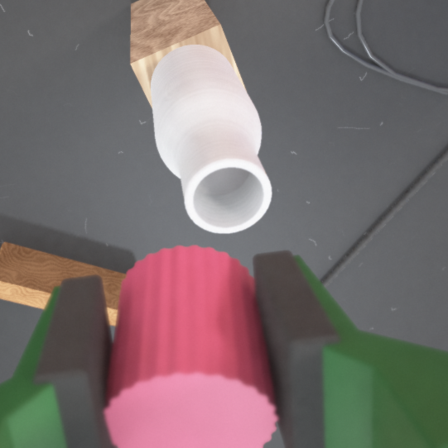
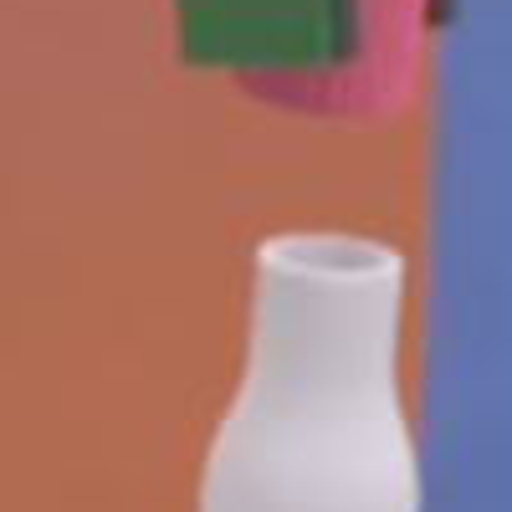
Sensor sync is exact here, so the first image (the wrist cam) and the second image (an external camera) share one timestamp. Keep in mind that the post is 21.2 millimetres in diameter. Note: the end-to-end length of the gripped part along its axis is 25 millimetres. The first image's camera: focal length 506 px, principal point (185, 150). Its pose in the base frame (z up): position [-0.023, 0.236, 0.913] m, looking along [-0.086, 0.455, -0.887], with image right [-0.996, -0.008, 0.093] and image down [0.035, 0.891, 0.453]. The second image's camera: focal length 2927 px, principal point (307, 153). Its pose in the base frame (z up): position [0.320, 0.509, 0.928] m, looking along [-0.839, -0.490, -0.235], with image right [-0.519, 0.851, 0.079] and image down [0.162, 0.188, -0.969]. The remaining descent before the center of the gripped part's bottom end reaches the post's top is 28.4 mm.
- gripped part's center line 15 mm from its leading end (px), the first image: (189, 365)
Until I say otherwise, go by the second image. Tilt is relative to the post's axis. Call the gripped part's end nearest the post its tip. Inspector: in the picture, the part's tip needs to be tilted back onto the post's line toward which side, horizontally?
Right
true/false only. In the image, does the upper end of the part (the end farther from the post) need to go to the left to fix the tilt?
true
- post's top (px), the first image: (228, 198)
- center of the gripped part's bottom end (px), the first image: (188, 295)
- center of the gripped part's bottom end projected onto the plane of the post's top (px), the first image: (176, 212)
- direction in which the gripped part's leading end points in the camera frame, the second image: [-0.11, 0.93, 0.35]
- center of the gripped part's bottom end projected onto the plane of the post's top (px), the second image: (305, 276)
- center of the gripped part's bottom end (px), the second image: (321, 84)
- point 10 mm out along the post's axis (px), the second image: (335, 190)
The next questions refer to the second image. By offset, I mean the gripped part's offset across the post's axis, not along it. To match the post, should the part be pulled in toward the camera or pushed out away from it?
Pushed out
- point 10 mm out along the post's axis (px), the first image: (236, 222)
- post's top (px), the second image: (330, 255)
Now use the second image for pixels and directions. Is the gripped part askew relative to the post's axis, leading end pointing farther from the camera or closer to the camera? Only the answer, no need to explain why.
farther
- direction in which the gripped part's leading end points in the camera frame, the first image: [0.00, -0.54, 0.84]
